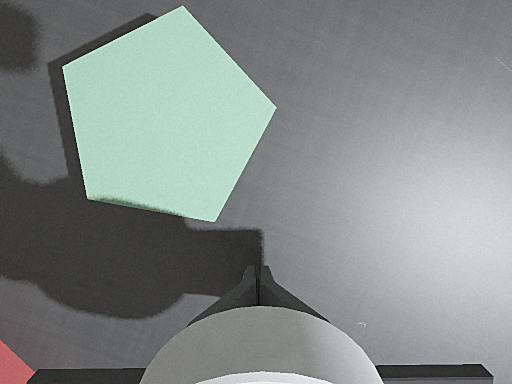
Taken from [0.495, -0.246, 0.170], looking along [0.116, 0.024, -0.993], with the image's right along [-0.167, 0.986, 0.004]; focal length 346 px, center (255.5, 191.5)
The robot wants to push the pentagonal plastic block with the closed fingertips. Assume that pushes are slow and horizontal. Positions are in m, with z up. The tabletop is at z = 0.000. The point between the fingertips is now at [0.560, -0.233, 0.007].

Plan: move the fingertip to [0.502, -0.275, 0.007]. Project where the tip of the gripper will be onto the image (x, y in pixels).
[189, 155]

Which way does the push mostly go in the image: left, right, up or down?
up

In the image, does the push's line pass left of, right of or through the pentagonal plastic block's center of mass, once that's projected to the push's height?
Through it

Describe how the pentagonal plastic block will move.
It slides along with almost no turn.

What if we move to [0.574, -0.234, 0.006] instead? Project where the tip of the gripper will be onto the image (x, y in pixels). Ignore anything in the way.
[250, 313]
